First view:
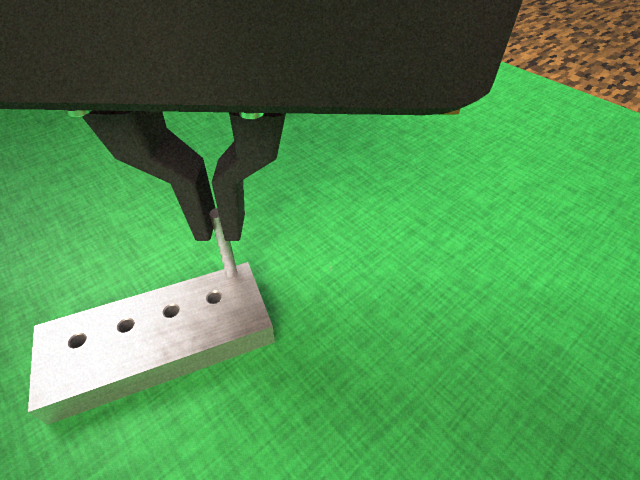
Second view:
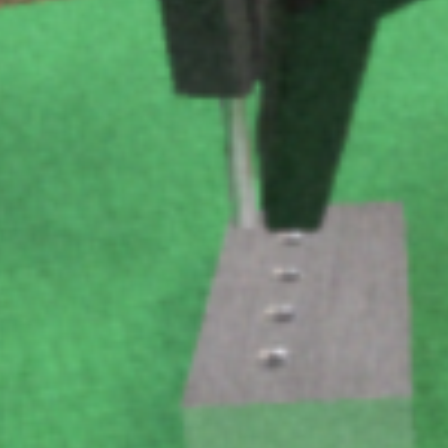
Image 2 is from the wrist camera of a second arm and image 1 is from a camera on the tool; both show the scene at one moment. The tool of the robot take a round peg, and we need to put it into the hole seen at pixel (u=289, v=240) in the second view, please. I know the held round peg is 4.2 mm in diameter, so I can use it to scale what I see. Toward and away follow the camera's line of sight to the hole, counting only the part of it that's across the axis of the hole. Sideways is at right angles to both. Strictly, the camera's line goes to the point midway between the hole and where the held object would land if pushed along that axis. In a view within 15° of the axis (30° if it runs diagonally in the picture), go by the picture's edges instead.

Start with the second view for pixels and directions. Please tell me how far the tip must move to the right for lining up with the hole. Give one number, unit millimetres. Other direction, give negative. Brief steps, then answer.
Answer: Tip at (244, 223), hole at (289, 240)
Gap along the axis ≈ 0.2 mm
Pushed straight in, it lands at (244, 224)
Its miss has a component of 43.5 px to the left
Scale that way ≈ 6.19 px/mm
Offset = 43.5 / 6.19 = 7.0 mm
=> 7.0
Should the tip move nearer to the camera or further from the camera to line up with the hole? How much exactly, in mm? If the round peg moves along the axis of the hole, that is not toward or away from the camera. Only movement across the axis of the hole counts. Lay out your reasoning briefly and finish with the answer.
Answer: The second view: tip at (244, 223), hole at (289, 240)
The first view: tip at (231, 272), hole at (214, 297)
Let g be the gap along the axis, d the offset away from the second view's camera, and s the offset to the right in the second view
s ≈ -7.0 mm
In the second view it looks 3.4 mm out along the axis: 0.93 g + 0.36 d + 0.01 s = 3.4
In the first view it looks 8.3 mm across the axis (right is positive): 1.0 d + 0.08 s = 8.3
Solving: g = 0.3 mm, d = 8.9 mm
=> nearer, 8.9 mm
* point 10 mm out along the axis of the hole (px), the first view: (208, 279)
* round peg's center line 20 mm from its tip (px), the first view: (222, 235)
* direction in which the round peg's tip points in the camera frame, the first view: [-0.02, 0.67, 0.75]
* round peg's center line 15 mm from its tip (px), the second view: (236, 137)
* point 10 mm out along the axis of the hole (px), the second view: (284, 180)
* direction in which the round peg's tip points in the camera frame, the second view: [0.11, 0.93, 0.35]
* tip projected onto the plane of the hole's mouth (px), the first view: (231, 273)
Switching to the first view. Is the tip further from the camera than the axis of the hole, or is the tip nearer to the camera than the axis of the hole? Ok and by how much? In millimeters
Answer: further, 8.1 mm
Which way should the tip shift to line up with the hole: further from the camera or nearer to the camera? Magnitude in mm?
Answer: nearer, 8.1 mm
